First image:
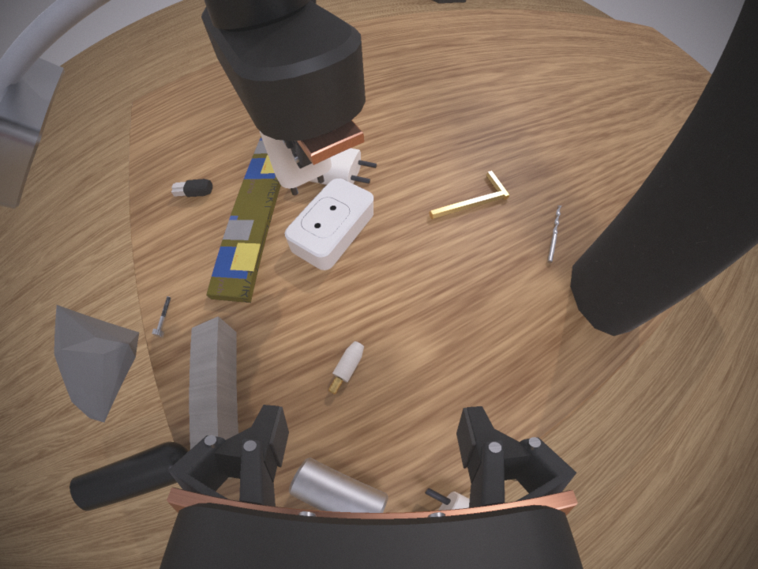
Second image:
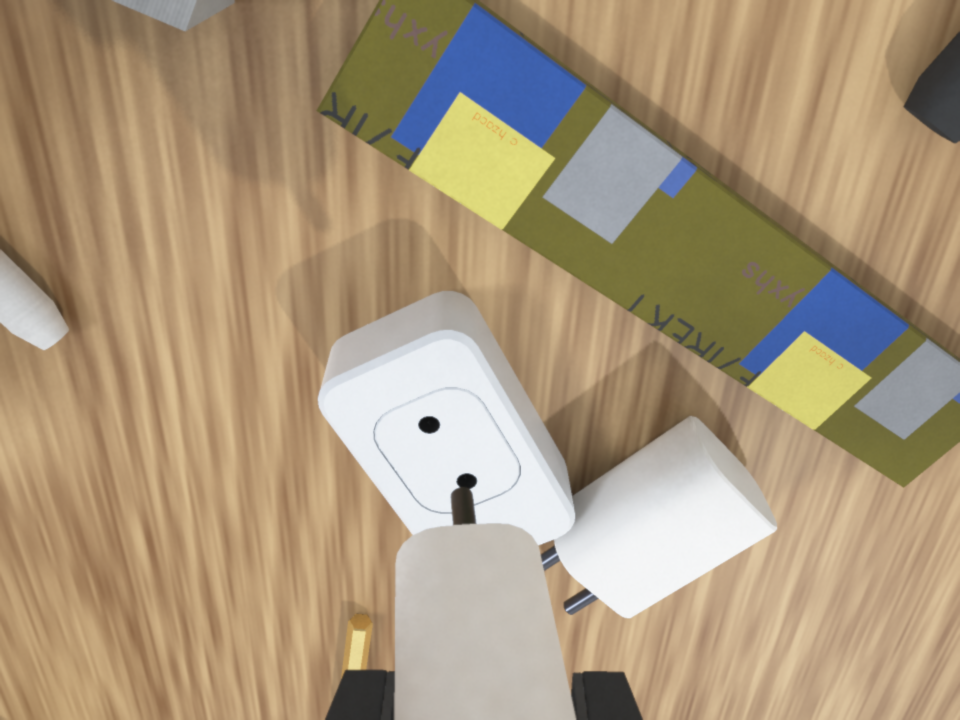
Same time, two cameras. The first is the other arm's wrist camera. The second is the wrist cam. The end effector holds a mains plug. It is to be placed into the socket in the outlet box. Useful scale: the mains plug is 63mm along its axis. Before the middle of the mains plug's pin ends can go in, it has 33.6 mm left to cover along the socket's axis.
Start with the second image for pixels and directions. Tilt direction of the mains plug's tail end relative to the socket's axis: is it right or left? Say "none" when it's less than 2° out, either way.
Right

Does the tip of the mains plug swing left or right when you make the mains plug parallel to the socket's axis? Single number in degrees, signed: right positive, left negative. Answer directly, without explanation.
4

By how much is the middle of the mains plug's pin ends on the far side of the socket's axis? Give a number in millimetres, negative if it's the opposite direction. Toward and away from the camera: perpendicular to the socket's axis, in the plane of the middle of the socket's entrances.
-6.9

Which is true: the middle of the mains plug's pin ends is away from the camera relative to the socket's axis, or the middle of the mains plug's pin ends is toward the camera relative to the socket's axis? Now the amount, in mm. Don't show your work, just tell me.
Toward, 6.9 mm

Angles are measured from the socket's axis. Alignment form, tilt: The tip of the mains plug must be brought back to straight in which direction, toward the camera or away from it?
The tip must be brought back 2° toward the camera.

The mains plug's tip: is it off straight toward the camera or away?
Away, by 2°.

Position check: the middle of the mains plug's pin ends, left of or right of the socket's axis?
Right

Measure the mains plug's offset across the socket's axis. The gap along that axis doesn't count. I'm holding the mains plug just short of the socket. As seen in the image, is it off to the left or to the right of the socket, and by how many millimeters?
To the right, 3.0 mm

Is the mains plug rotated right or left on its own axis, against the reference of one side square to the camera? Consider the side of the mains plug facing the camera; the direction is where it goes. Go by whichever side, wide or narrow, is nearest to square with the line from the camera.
Right

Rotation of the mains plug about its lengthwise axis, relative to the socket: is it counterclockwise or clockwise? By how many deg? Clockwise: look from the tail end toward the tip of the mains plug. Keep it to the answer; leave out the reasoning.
Clockwise, 27°

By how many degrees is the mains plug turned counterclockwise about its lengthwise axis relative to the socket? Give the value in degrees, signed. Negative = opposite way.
-27
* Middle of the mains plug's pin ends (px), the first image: (308, 187)
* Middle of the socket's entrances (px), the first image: (325, 216)
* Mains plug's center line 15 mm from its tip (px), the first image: (303, 171)
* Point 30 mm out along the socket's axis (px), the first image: (320, 189)
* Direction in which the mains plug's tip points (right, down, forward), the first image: [0.06, 0.47, 0.88]
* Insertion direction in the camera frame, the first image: [0.00, 0.43, 0.90]
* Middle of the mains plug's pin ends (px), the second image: (462, 532)
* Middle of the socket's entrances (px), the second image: (448, 453)
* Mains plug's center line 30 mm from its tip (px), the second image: (474, 657)
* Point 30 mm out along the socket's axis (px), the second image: (446, 544)
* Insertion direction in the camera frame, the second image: [-0.03, -0.52, 0.85]
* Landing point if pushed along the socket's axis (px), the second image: (461, 430)
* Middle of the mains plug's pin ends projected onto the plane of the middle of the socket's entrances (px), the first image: (315, 217)
